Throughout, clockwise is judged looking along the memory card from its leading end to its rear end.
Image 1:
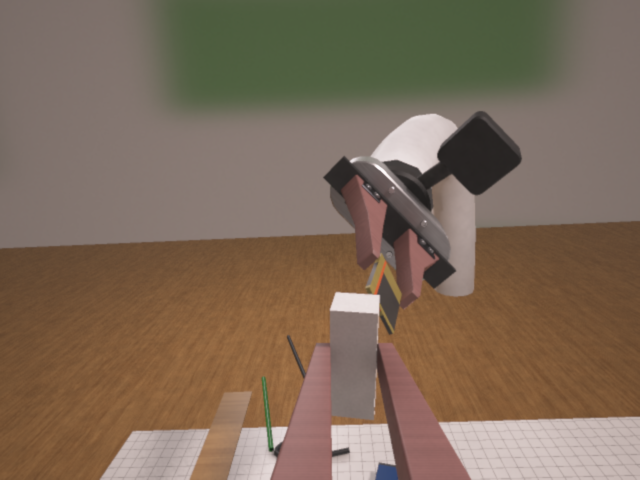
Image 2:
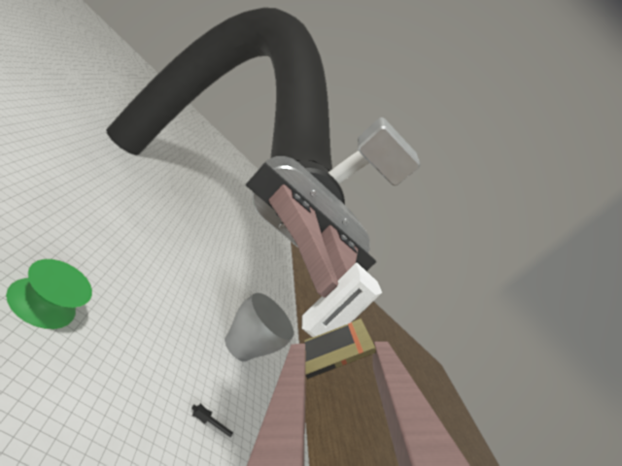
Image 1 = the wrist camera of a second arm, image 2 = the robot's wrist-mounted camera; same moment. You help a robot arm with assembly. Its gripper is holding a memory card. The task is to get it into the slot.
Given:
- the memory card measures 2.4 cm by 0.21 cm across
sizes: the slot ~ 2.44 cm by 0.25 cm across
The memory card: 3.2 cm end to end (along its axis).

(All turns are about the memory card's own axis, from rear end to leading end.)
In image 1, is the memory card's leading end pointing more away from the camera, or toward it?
Toward
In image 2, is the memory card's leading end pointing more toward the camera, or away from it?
Away
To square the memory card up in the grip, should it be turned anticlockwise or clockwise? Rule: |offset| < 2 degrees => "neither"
Anticlockwise
